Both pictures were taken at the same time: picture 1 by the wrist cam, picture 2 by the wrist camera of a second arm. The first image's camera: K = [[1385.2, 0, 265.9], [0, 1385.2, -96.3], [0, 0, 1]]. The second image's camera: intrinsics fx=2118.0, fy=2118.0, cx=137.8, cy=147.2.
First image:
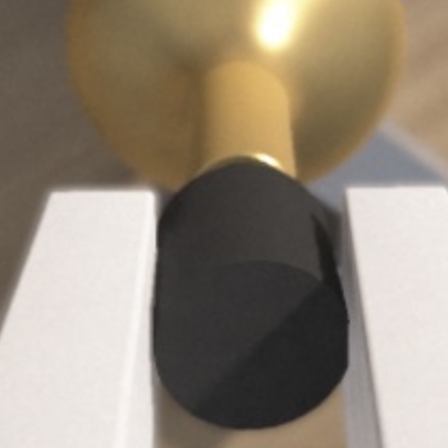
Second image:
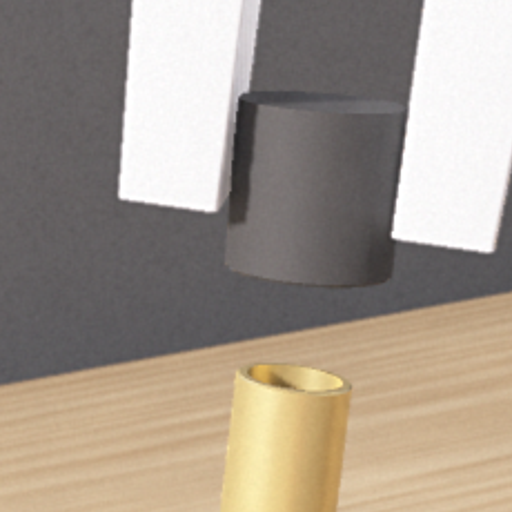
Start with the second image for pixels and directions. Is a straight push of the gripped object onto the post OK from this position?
No. Tilt the gripped object's tail end 2.5 degrees to the right, pivoting on its leading end. Shift the gripped object 2.4 mm further from the camera. Then guide it straight on.
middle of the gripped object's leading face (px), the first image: (241,240)
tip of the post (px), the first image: (241,204)
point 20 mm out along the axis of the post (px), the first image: (246,340)
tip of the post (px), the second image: (294,377)
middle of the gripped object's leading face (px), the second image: (308,270)
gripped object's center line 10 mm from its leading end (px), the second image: (317,153)
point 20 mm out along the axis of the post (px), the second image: (322,149)
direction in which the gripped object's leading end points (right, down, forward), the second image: [-0.06, 0.99, 0.14]
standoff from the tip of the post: 9.9 mm
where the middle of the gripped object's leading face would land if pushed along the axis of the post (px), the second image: (294,384)
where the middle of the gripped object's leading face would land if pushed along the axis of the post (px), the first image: (239,180)
